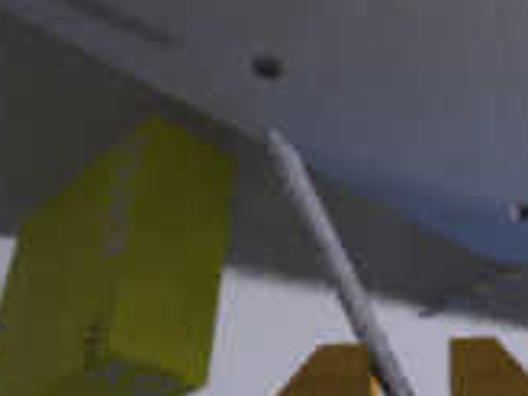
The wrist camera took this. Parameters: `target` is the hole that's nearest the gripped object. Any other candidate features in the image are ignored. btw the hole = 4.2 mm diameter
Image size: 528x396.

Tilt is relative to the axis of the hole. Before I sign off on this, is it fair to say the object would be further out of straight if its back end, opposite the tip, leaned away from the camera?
No
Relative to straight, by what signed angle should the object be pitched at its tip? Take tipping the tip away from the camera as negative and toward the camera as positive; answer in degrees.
+6°
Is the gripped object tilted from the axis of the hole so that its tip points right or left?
left
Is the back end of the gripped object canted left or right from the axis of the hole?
right
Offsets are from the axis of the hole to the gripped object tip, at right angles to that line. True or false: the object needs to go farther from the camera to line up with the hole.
False
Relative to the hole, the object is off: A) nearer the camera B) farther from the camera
B
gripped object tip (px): (272, 131)
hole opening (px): (267, 67)
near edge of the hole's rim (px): (269, 55)
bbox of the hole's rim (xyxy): [251, 55, 284, 78]
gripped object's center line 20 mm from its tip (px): (333, 258)
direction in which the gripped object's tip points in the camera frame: [-0.41, -0.74, 0.53]
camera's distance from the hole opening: 12.2 cm
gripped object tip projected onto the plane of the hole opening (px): (278, 76)
